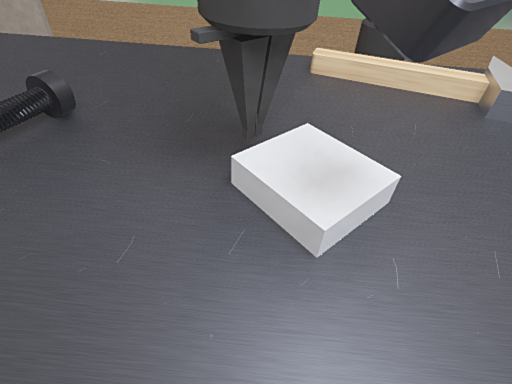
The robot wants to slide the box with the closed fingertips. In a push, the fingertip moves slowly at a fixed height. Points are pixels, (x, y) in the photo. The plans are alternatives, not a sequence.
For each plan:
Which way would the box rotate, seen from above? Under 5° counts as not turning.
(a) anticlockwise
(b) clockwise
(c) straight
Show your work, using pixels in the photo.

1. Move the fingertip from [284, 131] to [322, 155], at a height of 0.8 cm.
Center of mass: [311, 179]
Looking along the push, its line passes 3.3 cm left of the center of mass.
Pushing on the left turns it clockwise.
Answer: b

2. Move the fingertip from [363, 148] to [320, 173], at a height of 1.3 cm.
Center of mass: [311, 179]
The line of the push goes through the center of mass.
That leaves almost no lever to turn it.
Answer: c

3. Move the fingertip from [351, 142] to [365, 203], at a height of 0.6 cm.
Center of mass: [311, 179]
Looking along the push, its line passes 3.7 cm left of the center of mass.
Pushing on the left turns it clockwise.
Answer: b

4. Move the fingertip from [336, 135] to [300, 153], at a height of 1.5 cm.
Center of mass: [311, 179]
Looking along the push, its line passes 2.4 cm right of the center of mass.
Pushing on the right turns it counterclockwise.
Answer: a

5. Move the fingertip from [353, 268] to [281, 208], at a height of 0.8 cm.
Center of mass: [311, 179]
Looking along the push, its line passes 3.3 cm left of the center of mass.
Pushing on the left turns it clockwise.
Answer: b
